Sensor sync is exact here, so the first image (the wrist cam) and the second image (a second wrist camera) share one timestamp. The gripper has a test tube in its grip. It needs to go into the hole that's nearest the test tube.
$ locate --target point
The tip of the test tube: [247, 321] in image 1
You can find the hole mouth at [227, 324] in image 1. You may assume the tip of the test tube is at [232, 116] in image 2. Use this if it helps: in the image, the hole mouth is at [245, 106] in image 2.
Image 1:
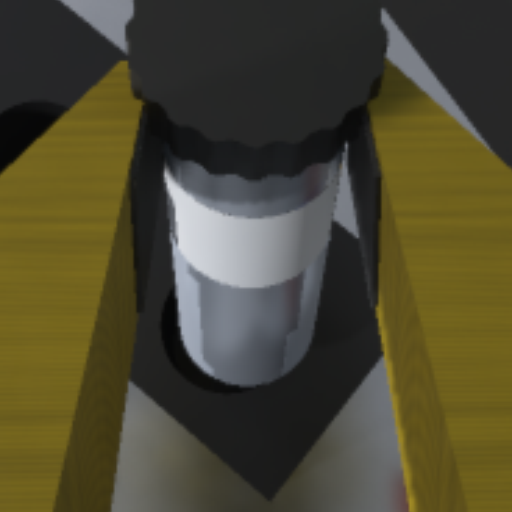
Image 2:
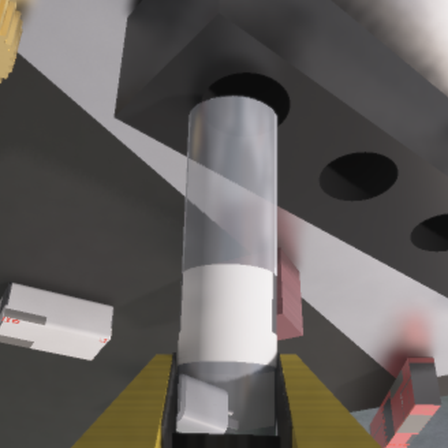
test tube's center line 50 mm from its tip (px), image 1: [251, 198]
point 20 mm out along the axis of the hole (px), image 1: [226, 312]
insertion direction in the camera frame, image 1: [-0.02, 0.32, 0.95]
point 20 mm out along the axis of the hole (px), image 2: [246, 162]
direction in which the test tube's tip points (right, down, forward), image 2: [0.02, -0.96, 0.30]
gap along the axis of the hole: 4 mm
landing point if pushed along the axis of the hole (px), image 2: [233, 106]
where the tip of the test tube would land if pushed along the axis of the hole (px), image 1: [247, 324]

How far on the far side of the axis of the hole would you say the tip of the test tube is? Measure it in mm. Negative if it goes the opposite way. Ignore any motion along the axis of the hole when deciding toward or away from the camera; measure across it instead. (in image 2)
0

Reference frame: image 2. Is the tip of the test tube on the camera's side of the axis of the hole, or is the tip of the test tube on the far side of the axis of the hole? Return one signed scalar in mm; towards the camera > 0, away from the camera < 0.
0

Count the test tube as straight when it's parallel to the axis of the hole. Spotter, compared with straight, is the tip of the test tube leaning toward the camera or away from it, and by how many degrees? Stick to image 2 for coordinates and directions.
Toward the camera, 15°

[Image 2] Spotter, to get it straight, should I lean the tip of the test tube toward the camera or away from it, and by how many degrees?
Away from the camera, 15°

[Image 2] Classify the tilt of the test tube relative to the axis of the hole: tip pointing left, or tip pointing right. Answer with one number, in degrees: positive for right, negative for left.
1

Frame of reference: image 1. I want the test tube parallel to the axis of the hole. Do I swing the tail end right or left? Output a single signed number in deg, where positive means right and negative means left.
-1
